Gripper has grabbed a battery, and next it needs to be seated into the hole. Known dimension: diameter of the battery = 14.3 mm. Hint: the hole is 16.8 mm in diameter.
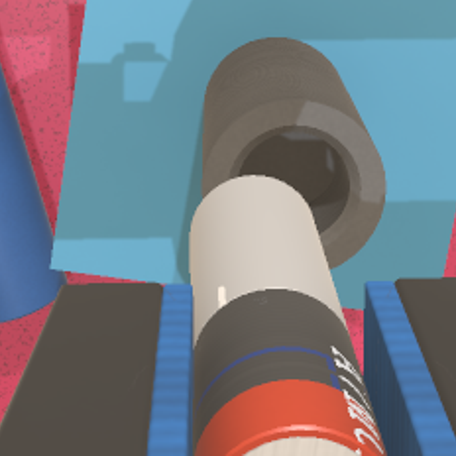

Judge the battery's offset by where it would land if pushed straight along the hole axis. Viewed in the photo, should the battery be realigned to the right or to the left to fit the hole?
Right
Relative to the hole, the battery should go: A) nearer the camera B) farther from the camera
B
